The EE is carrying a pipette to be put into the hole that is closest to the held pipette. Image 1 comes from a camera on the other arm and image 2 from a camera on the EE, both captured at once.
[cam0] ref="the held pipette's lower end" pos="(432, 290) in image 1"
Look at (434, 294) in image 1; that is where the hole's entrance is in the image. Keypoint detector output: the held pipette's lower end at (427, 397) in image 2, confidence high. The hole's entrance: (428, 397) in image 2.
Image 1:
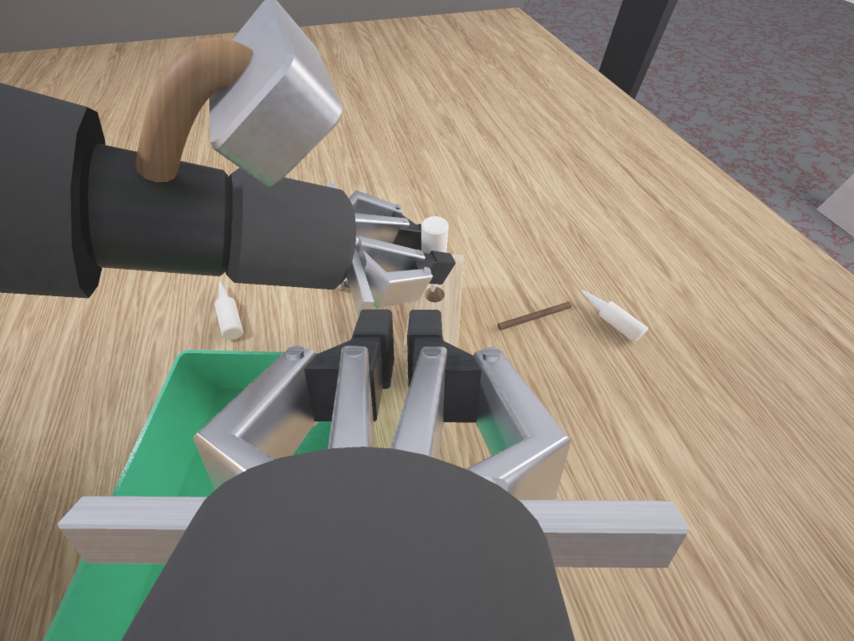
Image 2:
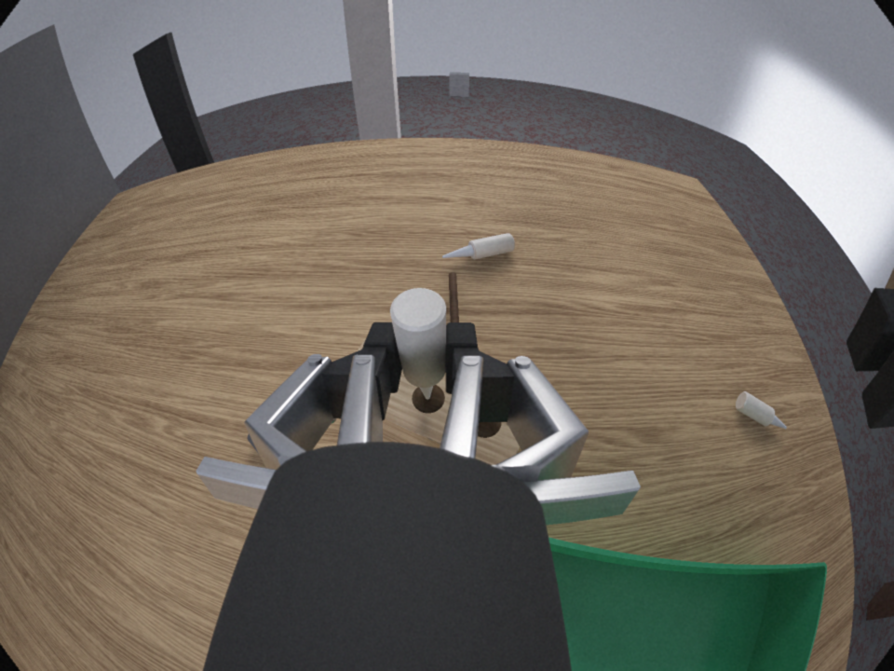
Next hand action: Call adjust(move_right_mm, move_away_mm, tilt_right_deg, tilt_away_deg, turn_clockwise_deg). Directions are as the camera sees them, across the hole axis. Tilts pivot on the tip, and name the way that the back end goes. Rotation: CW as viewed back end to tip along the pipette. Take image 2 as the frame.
adjust(0.3, 1.7, 0, 0, 0)
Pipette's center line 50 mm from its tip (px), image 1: (434, 241)
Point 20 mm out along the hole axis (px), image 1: (435, 276)
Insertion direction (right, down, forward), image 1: [-0.01, 0.57, 0.82]
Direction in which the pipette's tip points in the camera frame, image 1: [-0.01, 0.57, 0.82]
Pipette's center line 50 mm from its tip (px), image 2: (420, 334)
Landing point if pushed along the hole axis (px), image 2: (428, 401)
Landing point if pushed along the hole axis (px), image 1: (432, 294)
